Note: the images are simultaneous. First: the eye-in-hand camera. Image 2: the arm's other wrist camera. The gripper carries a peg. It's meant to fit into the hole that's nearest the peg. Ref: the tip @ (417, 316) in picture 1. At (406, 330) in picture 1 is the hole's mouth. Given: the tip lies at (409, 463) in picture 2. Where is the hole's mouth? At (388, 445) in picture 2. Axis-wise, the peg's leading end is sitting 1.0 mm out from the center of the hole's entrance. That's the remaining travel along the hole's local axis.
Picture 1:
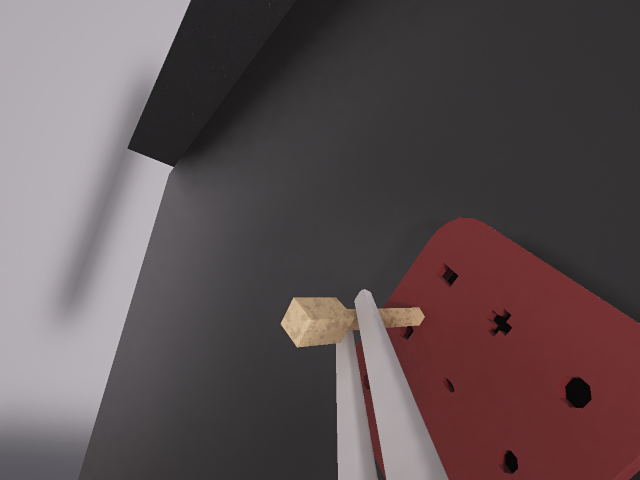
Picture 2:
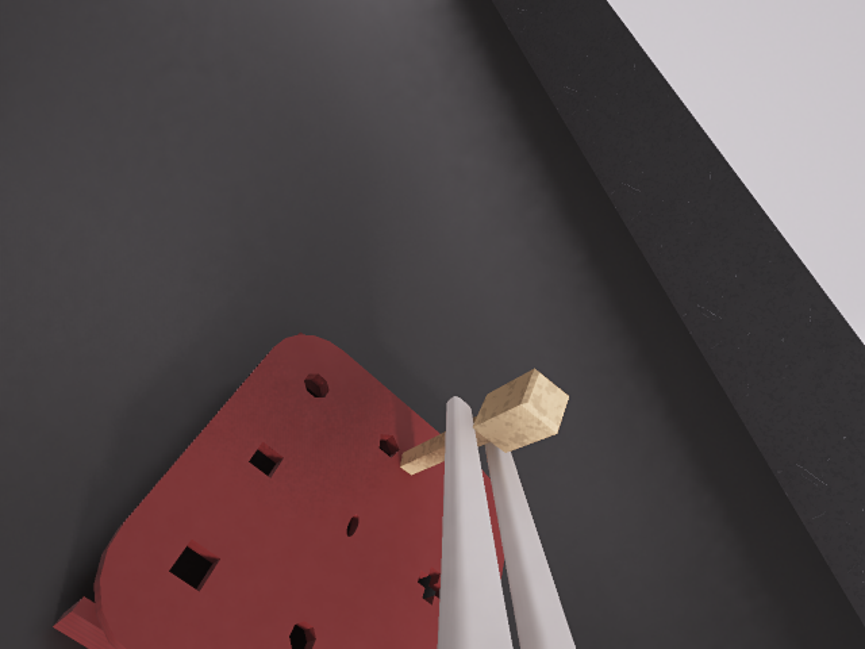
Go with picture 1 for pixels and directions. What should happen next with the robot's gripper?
Tilt the peg's rear end 11° toward the top of the picture and 11° to the far side, pivoting on its tip. Move the peg 7.1 mm toward the bottom of the picture and 5.2 mm to the far side. Then guide it straight in.
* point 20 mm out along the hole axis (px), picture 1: (372, 321)
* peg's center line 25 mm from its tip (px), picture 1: (380, 318)
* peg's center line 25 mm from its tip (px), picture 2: (449, 444)
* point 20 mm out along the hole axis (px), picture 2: (428, 419)
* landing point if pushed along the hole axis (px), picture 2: (407, 464)
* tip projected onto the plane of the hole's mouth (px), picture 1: (419, 316)
